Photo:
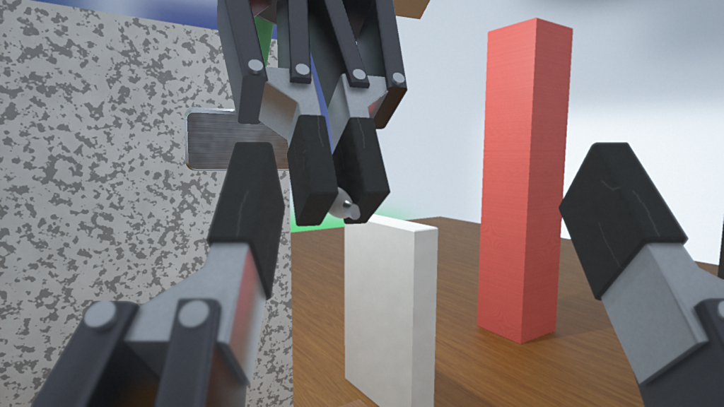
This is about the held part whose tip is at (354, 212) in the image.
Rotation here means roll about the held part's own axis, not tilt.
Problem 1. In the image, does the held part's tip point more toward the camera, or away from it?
Toward

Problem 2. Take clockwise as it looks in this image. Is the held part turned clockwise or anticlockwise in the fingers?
Anticlockwise

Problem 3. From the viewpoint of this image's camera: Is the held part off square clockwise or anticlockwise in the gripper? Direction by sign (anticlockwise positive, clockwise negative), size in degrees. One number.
16.8
